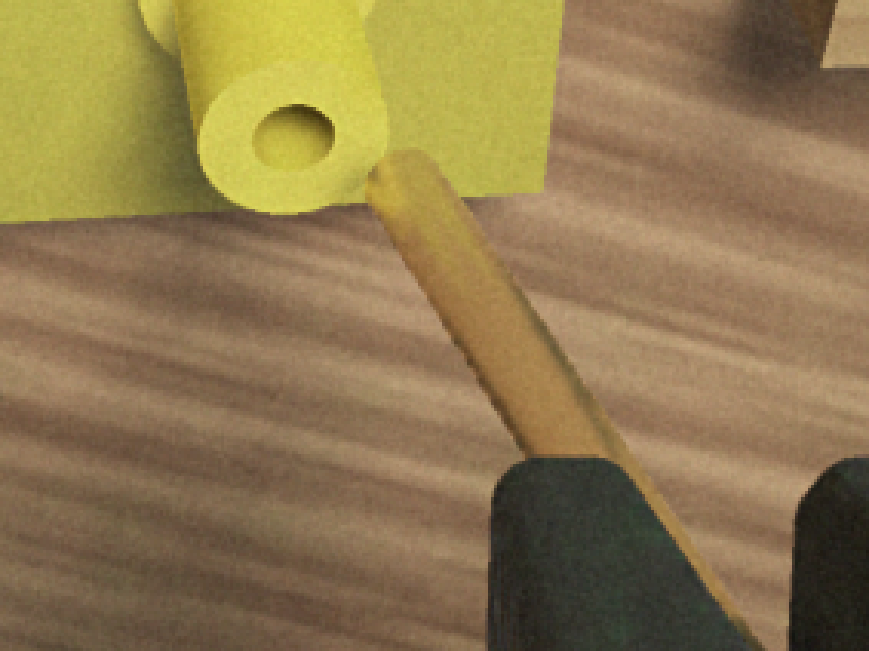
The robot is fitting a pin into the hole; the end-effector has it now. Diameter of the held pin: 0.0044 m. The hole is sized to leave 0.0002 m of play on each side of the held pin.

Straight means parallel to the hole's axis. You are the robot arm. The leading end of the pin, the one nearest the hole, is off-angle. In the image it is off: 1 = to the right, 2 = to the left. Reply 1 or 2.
2
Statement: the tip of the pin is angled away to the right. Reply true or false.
false
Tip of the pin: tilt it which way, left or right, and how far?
9.8° to the right
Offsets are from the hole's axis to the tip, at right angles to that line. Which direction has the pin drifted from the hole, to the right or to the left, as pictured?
It has drifted to the right.
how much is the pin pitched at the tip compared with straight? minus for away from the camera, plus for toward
-5.7°
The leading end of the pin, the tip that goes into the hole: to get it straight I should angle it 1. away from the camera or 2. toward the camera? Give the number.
2
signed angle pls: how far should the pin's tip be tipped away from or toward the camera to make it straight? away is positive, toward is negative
-5.7°
